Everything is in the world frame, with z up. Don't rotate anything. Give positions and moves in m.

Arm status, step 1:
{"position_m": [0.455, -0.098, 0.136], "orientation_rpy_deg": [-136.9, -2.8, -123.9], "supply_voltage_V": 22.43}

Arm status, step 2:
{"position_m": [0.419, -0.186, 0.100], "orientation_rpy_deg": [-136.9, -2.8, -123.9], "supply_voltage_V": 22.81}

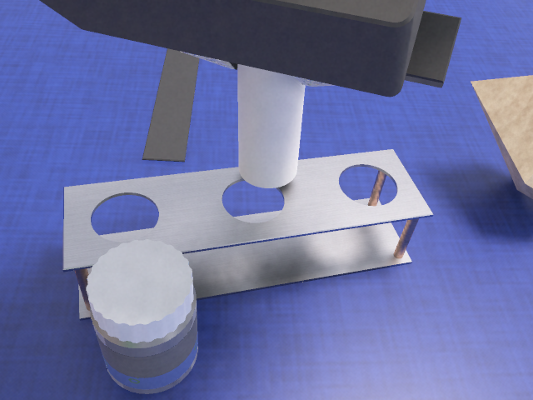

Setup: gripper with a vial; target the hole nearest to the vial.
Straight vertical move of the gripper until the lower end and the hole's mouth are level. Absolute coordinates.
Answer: [0.419, -0.186, 0.096]
